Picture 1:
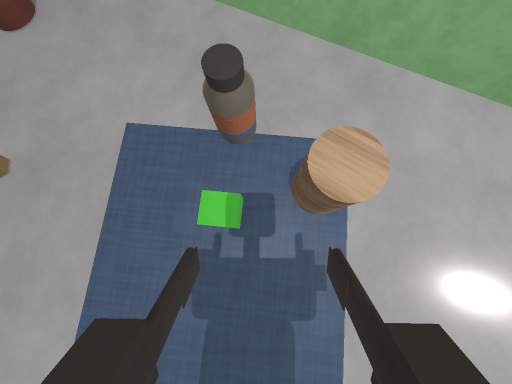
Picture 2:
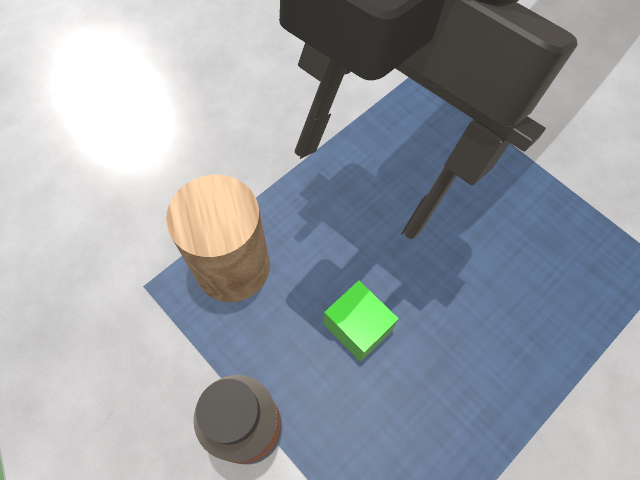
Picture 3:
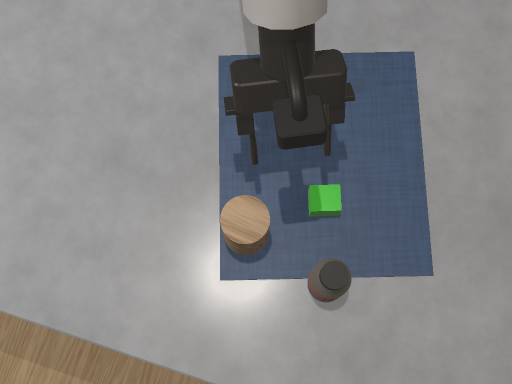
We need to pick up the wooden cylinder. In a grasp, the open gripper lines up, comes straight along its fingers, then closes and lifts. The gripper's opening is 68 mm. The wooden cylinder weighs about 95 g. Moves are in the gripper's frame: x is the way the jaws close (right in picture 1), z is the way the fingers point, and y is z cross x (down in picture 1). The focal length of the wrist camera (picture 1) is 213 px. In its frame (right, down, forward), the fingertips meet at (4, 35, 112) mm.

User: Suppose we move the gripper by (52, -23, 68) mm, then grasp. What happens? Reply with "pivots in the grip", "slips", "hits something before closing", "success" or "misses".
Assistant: success

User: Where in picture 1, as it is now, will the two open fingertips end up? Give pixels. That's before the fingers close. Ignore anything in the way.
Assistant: (284, 180) and (372, 180)

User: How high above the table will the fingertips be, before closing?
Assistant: 44 mm

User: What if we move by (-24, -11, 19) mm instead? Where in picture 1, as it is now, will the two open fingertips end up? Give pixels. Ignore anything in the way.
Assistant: (167, 222) and (280, 223)

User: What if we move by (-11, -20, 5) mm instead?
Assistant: (176, 220) and (306, 221)

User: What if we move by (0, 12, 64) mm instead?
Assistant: (221, 223) and (303, 223)

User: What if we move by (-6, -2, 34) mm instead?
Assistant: (203, 224) and (304, 224)

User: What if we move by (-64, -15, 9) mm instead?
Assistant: (86, 224) and (207, 225)

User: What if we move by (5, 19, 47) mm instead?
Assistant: (225, 241) and (314, 241)

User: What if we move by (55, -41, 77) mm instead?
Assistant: (288, 155) and (375, 155)
